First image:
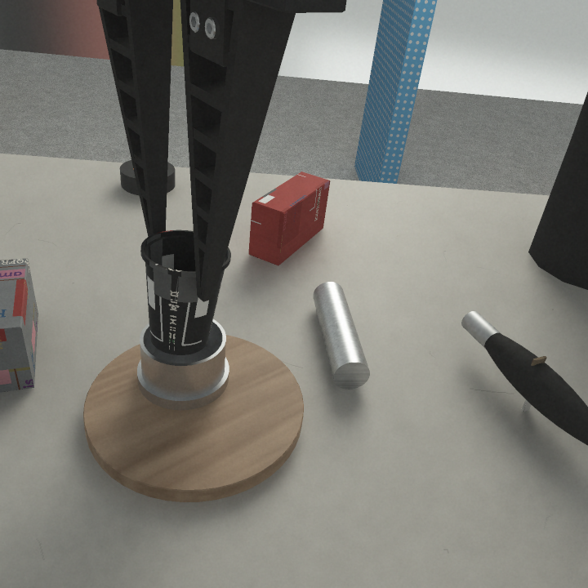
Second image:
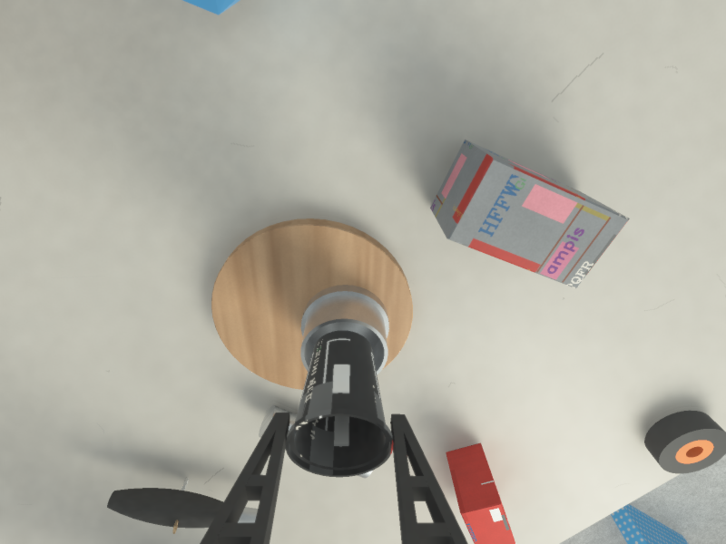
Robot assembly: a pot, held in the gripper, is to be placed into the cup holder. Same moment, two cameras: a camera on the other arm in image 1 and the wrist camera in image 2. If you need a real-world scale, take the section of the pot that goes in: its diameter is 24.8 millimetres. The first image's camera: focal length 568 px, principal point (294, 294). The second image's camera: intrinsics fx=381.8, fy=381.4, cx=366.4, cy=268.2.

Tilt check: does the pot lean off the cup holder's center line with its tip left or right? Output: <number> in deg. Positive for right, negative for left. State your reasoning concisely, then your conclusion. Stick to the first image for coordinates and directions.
Tip at (179, 337)
30 mm back along its center line: (184, 278)
If it were straight, that would be at (178, 279)
The difference has a component of 5.8 px right
At about 2.52 px/mm, that's 5.8 / 2.52 = 2.3 mm
Its tail end leans asin(2.3 / 30) = 4° that way, so its tip points left
Final answer: -4

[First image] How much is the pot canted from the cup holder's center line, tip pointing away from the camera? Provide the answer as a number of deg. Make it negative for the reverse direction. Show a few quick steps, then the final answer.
If it were straight, the pot would be seen about 51° from end-on
It's seen about 53° from end-on
Its tail end leans 53 - 51 = 2° farther from the camera, so its tip points closer to the camera
Final answer: -2

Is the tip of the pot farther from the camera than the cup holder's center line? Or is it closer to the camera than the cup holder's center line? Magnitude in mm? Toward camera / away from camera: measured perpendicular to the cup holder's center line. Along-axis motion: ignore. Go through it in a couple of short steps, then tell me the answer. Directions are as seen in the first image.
The first image: tip at (179, 337), cup holder at (183, 337)
The second image: tip at (343, 352), cup holder at (344, 354)
Let g be the gap along the axis, d the offset away from the first image's camera, and s the offset to the right in the first image
s ≈ -1.7 mm
In the first image it looks 0.0 mm out along the axis: 0.77 g + 0.63 d = 0.0
In the second image it looks -0.6 mm across the axis (right is positive): 0.88 d - 0.47 s = -0.6
Solving: g = 1.3 mm, d = -1.6 mm
Final answer: closer, 1.6 mm
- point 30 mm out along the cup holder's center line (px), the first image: (182, 280)
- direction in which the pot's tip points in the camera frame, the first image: [-0.17, 0.84, 0.51]
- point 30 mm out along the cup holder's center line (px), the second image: (342, 410)
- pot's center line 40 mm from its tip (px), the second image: (339, 439)
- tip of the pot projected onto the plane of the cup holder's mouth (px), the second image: (343, 350)
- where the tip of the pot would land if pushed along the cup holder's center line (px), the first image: (179, 339)
